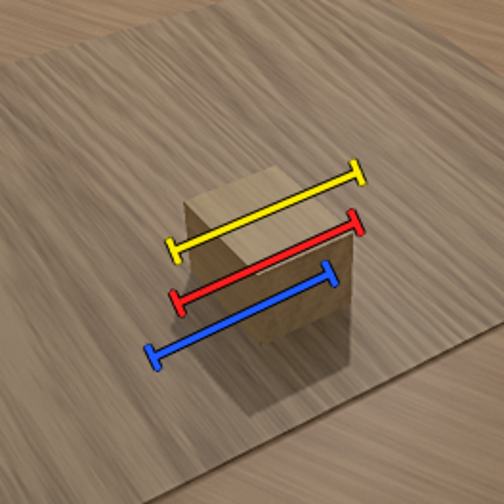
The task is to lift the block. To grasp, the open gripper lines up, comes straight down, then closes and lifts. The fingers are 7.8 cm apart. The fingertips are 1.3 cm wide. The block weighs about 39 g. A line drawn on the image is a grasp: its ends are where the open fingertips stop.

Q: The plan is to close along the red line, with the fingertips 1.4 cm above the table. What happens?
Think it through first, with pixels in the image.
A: Open fingertips: [177, 303] and [355, 222]
Way in: clear.
The fingers overlap it by 1.9 cm from their tips.
Width at the pads: 3.9 cm
Once gripped, the pads press on it head-on.
Weight: about 39 g
Center of mass: [268, 253], 0.2 cm horizontally from the middle of where it's gripped
The pads can hold that.
Answer: It's held firmly, and lifts cleanly.
